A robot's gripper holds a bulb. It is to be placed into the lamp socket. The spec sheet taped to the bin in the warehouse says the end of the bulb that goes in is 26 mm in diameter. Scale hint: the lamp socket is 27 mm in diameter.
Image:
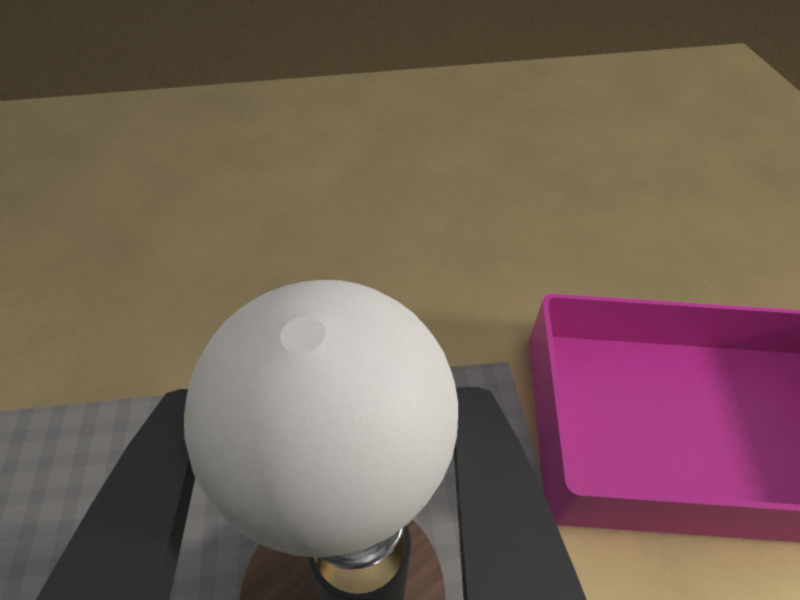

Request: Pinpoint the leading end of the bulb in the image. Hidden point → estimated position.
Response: (355, 518)
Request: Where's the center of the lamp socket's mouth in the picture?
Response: (359, 543)
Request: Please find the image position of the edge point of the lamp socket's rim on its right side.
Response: (404, 538)
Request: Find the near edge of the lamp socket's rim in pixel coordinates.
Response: (363, 593)
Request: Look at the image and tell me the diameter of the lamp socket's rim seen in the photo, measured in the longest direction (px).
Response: 96 px
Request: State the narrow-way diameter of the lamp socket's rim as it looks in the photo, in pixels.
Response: 91 px
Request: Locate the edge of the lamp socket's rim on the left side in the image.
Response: (313, 548)
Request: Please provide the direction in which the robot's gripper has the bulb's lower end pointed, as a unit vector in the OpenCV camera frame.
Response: [0.04, 0.64, 0.77]
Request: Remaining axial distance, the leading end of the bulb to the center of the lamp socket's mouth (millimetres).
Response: 27 mm
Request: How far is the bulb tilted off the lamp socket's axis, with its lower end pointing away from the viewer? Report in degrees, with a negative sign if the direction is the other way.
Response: -1
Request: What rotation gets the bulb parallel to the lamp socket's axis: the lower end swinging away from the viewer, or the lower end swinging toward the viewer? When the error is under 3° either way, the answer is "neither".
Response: neither
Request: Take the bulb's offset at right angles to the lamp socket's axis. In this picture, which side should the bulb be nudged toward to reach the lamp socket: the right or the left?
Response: It should be nudged toward the right.
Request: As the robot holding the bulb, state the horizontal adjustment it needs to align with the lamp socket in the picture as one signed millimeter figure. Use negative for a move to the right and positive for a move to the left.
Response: -1 mm
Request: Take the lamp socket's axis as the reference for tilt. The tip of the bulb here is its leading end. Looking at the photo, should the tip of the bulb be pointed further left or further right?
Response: It should be pointed further left.
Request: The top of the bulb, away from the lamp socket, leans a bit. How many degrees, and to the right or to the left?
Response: 4° to the left
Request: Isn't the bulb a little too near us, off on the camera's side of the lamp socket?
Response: Yes
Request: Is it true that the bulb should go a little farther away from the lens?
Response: Yes
